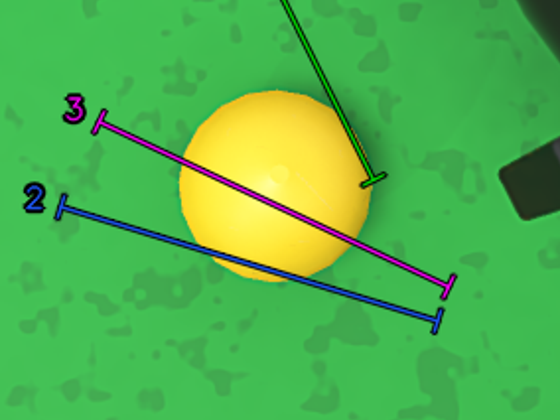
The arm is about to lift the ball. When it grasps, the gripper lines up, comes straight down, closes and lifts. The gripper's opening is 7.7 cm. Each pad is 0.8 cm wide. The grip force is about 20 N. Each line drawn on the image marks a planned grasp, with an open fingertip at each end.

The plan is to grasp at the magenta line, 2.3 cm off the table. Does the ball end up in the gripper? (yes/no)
yes
